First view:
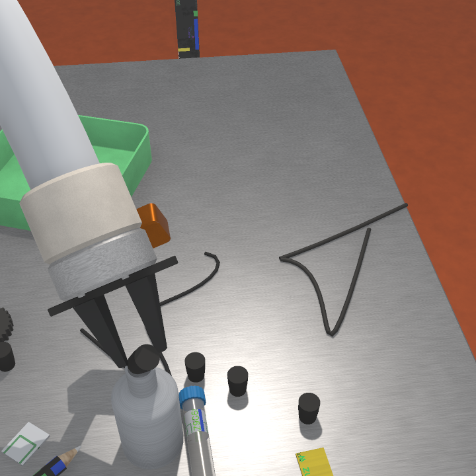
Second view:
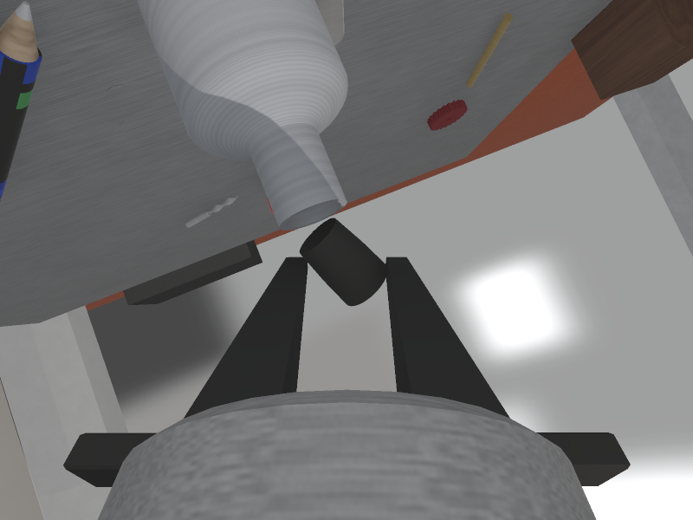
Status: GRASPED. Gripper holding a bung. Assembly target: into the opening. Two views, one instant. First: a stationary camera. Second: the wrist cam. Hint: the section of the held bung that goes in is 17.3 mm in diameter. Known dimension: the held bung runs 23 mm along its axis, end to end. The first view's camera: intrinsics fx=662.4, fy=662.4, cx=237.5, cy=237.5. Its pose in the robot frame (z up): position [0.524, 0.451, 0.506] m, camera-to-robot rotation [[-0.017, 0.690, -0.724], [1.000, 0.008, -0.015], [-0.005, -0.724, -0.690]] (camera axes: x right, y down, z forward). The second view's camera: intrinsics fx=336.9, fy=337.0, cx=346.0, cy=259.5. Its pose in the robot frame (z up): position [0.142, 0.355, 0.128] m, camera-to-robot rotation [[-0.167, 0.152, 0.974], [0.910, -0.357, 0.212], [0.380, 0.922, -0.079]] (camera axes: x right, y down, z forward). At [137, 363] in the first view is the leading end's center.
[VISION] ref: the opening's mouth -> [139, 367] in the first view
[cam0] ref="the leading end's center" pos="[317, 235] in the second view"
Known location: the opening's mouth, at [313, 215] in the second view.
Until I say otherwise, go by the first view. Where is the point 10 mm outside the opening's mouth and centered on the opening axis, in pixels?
[138, 359]
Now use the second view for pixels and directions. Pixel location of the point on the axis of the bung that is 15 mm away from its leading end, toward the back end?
[349, 267]
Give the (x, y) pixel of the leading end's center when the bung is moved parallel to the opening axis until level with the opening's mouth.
[310, 217]
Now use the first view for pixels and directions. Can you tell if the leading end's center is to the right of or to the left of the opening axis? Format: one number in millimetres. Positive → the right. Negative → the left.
-1.4
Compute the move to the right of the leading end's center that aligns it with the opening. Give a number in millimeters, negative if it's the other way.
+1.4
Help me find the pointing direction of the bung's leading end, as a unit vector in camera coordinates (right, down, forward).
[-0.43, 0.36, 0.83]
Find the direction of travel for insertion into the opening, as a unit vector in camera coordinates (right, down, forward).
[0.00, 0.72, 0.69]
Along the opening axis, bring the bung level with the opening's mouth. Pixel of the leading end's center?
[138, 368]
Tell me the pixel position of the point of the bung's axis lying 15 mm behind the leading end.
[143, 359]
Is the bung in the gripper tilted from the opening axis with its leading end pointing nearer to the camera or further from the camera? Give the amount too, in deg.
28° further
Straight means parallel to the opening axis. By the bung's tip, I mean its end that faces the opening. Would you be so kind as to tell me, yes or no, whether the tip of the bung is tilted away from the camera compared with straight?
Yes
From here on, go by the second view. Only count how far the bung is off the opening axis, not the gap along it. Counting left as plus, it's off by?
1.3 mm
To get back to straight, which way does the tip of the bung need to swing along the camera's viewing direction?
Away from the camera
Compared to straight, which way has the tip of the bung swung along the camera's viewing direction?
Toward the camera
